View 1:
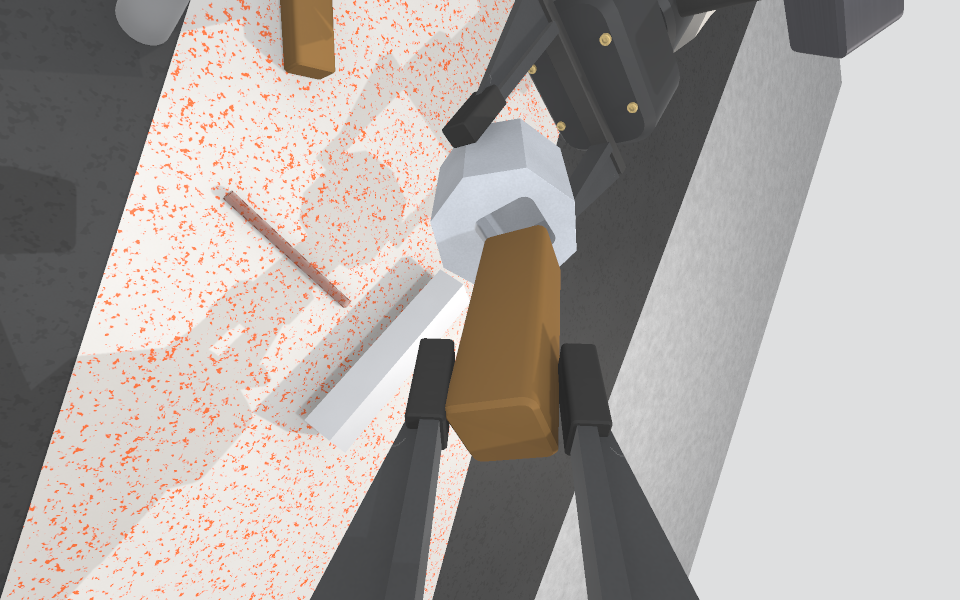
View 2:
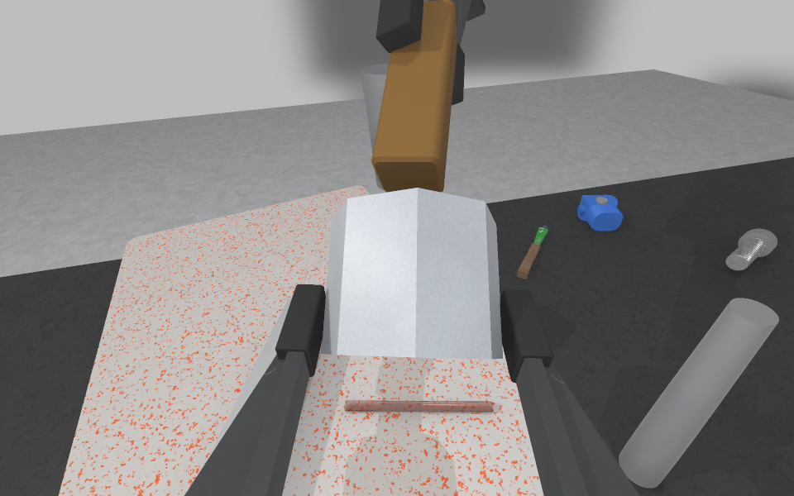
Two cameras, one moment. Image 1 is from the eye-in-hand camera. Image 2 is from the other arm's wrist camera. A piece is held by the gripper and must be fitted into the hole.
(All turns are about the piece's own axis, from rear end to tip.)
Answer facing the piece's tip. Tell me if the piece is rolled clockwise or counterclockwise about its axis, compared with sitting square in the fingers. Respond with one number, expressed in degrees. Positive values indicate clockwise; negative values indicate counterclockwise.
22
